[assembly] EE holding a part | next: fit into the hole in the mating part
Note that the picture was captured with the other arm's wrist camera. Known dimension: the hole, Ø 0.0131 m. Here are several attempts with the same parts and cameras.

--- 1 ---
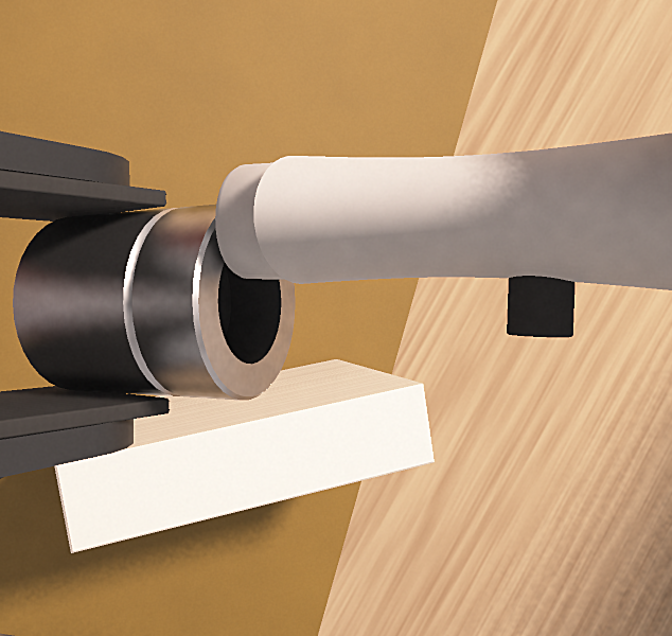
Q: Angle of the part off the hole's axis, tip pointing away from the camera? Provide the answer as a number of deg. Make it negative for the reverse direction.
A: -2
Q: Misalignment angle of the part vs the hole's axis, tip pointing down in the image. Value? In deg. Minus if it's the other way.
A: -2
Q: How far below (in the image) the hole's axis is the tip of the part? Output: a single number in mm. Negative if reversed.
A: -8.2
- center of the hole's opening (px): [251, 301]
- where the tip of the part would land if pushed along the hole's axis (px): [239, 222]
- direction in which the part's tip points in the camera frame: [-0.88, -0.04, 0.47]

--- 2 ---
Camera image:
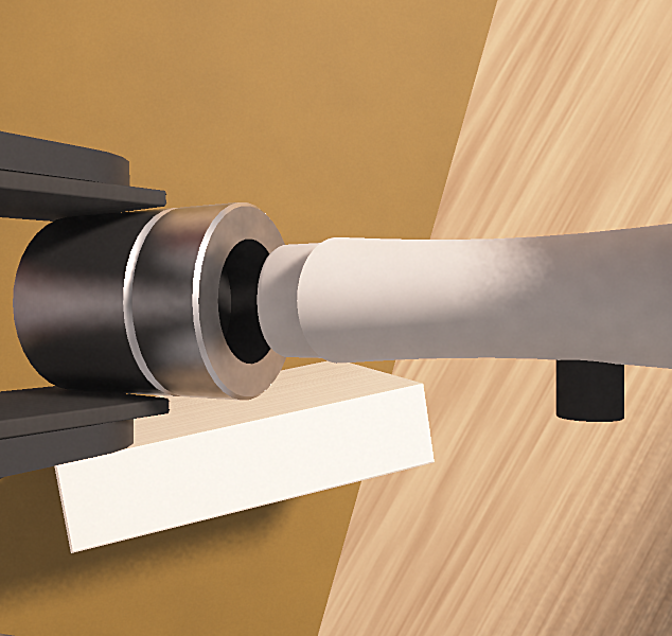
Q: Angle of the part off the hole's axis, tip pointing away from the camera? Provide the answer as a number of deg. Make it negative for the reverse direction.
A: 0
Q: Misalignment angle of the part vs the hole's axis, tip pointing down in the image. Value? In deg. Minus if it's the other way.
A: 0
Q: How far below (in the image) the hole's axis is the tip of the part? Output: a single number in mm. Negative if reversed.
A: 0.0
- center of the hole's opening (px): [251, 301]
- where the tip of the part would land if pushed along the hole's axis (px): [251, 301]
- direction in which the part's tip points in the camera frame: [-0.87, 0.00, 0.49]

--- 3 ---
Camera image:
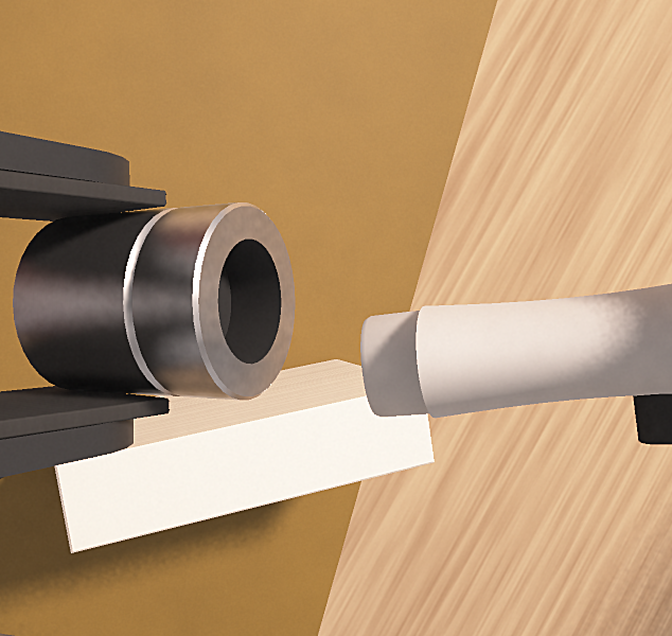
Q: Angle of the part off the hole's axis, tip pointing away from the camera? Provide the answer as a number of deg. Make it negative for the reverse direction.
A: -10
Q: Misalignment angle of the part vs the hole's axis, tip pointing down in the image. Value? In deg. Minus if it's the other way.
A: 7
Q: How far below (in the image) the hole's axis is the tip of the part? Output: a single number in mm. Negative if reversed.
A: 7.0
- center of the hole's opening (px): [251, 301]
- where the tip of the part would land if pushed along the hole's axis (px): [305, 364]
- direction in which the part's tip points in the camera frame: [-0.94, 0.11, 0.33]

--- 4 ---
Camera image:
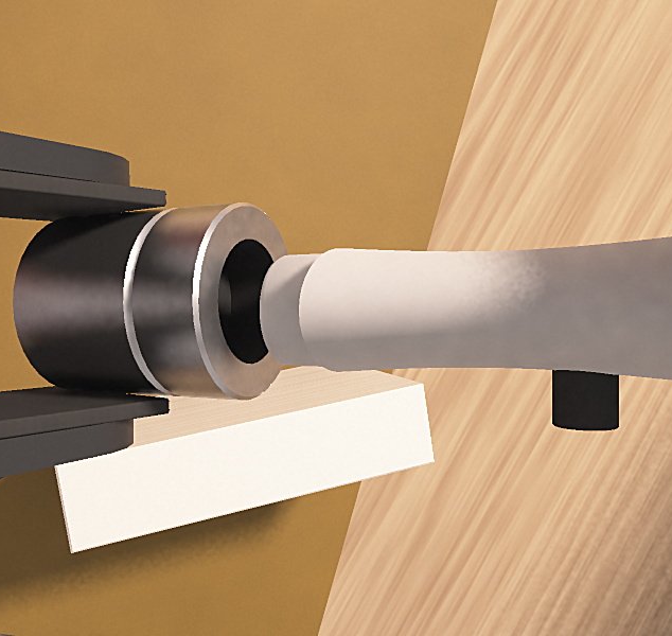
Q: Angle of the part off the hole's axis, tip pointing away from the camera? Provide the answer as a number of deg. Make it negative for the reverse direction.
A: 0
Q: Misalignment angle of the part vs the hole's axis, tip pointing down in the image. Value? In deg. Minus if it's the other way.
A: 0
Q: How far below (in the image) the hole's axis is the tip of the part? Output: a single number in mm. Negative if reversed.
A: 1.0
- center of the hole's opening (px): [251, 301]
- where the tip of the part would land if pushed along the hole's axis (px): [258, 310]
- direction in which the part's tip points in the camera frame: [-0.87, 0.00, 0.49]
